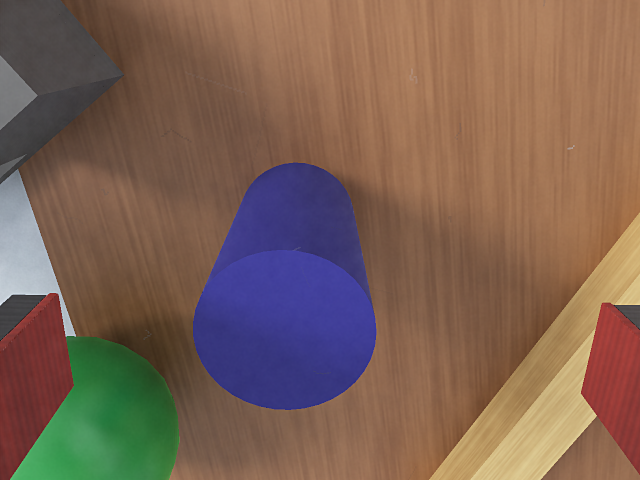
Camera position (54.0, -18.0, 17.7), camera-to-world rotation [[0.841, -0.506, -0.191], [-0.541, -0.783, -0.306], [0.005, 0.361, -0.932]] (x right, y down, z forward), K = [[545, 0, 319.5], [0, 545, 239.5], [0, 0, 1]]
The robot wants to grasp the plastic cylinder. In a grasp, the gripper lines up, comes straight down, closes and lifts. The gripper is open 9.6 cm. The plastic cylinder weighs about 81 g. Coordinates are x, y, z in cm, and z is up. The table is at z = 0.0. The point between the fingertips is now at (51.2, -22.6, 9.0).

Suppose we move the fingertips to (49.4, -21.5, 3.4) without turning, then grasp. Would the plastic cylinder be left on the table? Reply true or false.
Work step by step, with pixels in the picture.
Open fingertips: (77, 233) and (419, 239)
Their height above the table: 3.4 cm
Way in: clear.
The fingers overlap it by 4.2 cm from their tips.
Width at the pads: 3.8 cm
Once gripped, the pads press on it head-on.
Weight: about 81 g
Center of mass: (292, 262), 0.6 cm horizontally from the middle of where it's gripped
The pads can hold that.
Answer: false

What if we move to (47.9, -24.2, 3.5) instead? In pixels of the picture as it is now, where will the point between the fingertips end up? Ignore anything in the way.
(260, 332)

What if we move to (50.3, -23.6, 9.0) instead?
(314, 404)

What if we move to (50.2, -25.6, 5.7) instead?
(356, 374)
